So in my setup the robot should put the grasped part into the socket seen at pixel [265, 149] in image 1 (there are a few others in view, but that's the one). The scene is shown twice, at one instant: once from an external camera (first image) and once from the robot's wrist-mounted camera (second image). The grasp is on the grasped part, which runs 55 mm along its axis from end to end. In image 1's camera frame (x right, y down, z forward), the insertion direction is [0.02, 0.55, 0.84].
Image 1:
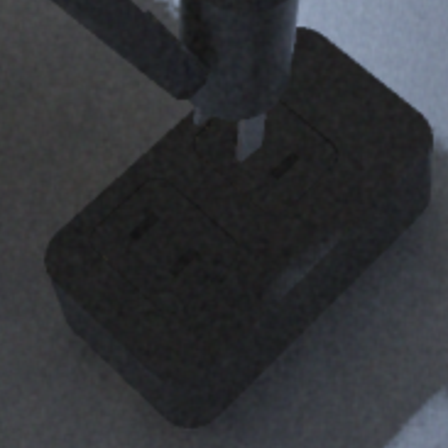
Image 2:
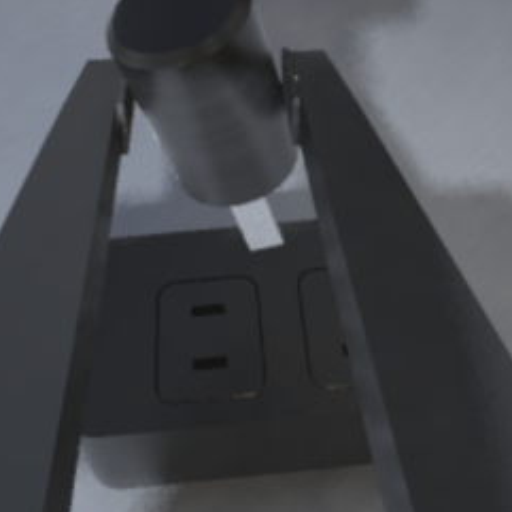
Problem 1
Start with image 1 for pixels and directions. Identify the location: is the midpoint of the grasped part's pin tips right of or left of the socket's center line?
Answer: left
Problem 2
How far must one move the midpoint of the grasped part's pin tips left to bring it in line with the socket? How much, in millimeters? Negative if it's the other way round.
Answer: -7.8
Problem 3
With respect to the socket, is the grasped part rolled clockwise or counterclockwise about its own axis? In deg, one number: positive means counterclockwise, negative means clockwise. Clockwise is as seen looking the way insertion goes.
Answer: 0
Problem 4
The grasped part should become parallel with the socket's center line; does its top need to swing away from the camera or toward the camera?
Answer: toward
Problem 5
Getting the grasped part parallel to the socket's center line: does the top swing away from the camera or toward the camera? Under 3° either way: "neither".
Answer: toward
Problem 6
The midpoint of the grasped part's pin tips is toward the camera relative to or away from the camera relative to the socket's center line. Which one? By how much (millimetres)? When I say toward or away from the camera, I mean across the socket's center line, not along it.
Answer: toward, 12.9 mm
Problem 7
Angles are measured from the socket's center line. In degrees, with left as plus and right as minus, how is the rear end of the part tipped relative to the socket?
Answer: -8°
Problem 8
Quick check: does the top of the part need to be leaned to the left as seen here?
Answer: Yes.
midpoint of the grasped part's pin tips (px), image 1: [227, 134]
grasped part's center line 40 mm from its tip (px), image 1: [238, 13]
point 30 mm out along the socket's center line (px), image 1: [257, 86]
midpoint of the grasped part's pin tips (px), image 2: [264, 217]
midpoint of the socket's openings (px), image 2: [209, 335]
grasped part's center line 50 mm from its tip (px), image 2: [186, 32]
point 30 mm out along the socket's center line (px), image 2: [195, 259]
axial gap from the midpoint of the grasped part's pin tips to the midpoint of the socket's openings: 34.1 mm
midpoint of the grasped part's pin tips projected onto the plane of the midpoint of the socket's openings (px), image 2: [270, 307]
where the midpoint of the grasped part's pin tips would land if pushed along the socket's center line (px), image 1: [238, 204]
